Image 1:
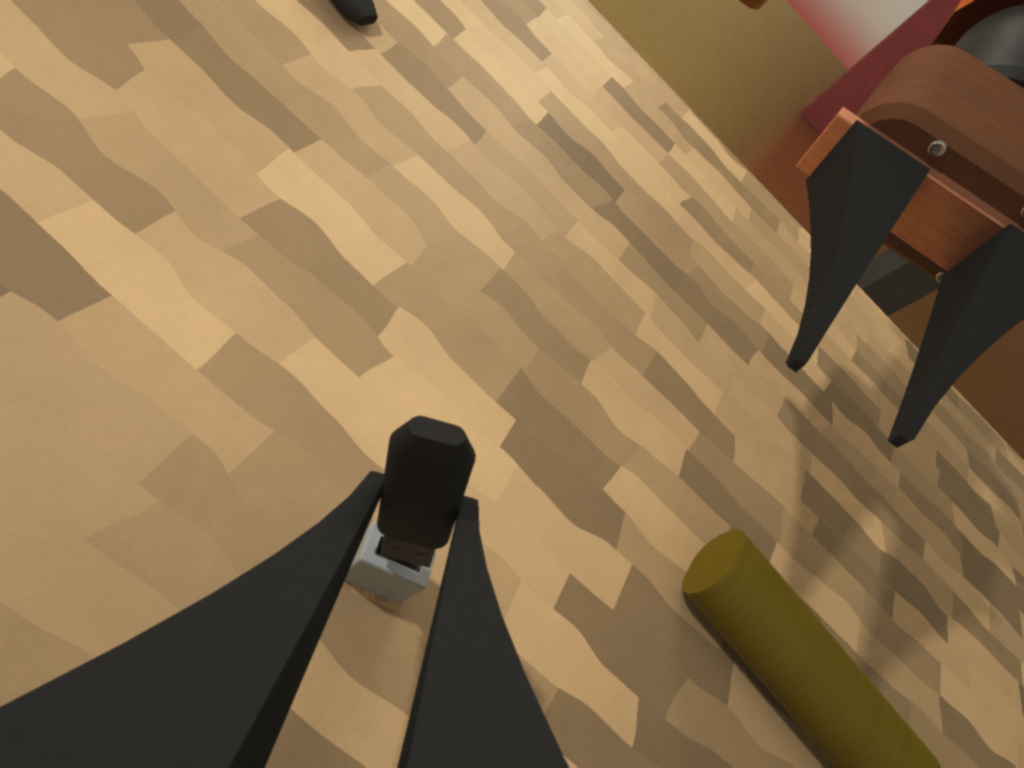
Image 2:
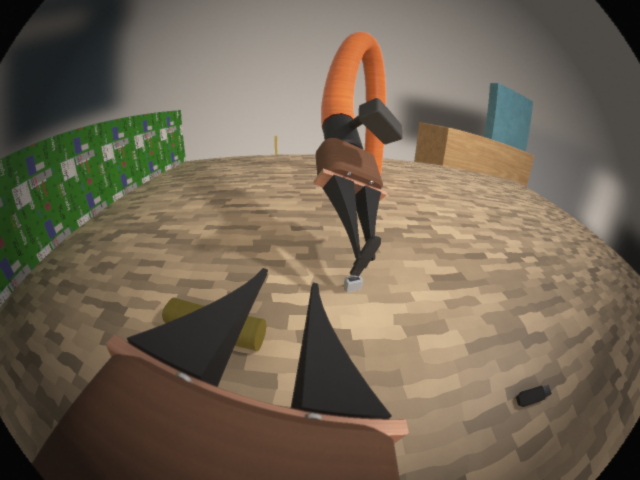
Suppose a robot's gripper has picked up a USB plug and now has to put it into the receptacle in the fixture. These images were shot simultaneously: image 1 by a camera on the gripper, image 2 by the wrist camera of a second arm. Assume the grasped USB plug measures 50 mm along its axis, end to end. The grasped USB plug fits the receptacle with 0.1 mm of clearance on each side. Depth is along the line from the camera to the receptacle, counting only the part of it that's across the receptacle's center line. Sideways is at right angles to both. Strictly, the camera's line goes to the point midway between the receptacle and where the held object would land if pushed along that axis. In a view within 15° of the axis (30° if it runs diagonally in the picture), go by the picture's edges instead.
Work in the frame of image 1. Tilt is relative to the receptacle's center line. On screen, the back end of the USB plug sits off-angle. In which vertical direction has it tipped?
Up

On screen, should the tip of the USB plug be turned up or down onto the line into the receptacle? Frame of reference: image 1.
up

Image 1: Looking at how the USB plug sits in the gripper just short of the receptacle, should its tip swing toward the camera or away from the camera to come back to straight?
Its tip should swing 12° toward the camera.

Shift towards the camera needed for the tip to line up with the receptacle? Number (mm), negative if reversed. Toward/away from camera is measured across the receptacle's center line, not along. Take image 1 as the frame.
-1.4

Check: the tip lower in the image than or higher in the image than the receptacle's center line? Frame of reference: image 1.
Lower

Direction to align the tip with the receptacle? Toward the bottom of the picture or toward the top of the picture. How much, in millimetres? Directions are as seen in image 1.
Up, 0.9 mm
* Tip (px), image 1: (407, 553)
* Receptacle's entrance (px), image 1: (400, 554)
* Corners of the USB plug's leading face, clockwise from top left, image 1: (386, 538), (434, 551), (429, 568), (380, 555)
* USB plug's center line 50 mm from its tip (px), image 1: (437, 430)
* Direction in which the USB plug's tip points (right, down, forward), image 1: [-0.22, 0.64, 0.74]
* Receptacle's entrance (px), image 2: (354, 278)
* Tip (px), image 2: (354, 274)
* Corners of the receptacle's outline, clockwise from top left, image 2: (348, 278), (358, 276), (360, 279), (349, 281)
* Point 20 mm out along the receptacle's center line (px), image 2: (356, 265)
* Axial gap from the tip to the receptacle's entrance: 5.3 mm
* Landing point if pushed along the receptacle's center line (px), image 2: (353, 277)
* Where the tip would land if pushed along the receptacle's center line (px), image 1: (398, 560)
